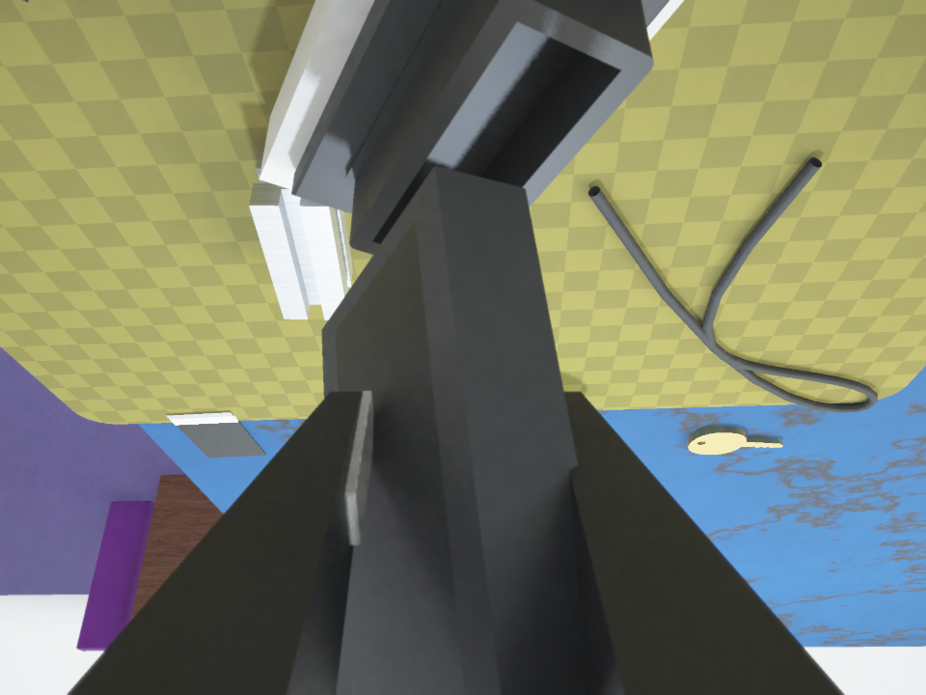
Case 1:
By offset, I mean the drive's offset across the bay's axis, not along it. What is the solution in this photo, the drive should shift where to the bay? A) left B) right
B
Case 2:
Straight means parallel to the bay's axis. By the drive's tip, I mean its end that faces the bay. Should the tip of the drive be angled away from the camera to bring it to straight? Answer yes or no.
yes
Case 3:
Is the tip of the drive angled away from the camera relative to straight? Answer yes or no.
no
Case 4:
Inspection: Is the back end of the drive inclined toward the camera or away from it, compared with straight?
The back end is inclined 4° away from the camera.
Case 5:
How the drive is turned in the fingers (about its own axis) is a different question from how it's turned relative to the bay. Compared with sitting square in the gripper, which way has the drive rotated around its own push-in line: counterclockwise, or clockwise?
It has rotated clockwise, by 27 degrees.
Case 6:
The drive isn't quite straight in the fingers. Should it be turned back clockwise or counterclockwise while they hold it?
It should be turned back counterclockwise, 27 degrees.
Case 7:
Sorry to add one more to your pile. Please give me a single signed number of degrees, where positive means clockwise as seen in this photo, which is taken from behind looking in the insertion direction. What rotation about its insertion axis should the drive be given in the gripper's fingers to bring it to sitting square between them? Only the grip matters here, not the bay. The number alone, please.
-27
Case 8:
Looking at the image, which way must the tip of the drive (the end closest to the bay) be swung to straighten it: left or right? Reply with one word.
right
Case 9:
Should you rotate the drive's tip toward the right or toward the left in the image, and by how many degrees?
Toward the right, 6°
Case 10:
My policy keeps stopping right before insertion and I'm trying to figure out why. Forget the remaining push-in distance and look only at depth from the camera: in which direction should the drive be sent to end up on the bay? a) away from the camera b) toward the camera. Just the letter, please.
b
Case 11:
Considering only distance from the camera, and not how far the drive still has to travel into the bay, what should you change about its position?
Move it closer to the camera
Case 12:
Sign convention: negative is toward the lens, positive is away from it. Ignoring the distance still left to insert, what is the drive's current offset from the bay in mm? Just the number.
14.1
